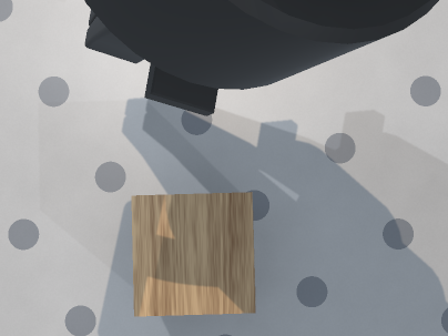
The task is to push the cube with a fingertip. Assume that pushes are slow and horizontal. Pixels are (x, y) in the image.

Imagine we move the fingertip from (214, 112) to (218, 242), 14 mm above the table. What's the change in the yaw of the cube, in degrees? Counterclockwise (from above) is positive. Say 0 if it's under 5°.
-36
